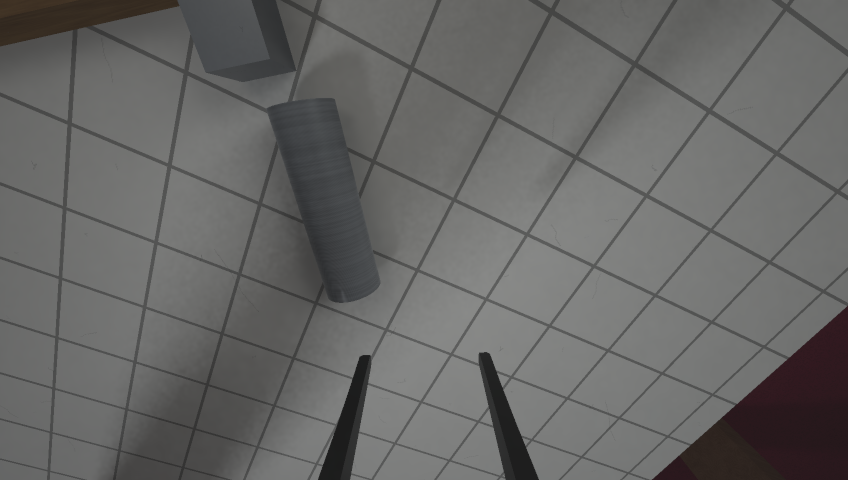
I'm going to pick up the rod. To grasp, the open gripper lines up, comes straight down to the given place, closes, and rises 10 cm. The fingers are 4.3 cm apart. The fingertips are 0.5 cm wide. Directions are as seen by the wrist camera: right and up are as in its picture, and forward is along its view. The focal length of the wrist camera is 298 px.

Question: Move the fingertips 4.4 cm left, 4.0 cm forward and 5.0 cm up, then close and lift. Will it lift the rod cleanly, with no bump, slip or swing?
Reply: Yes

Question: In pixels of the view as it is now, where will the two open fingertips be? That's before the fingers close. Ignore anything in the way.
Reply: (300, 234) and (381, 232)

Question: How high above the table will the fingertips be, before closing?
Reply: 1.2 cm
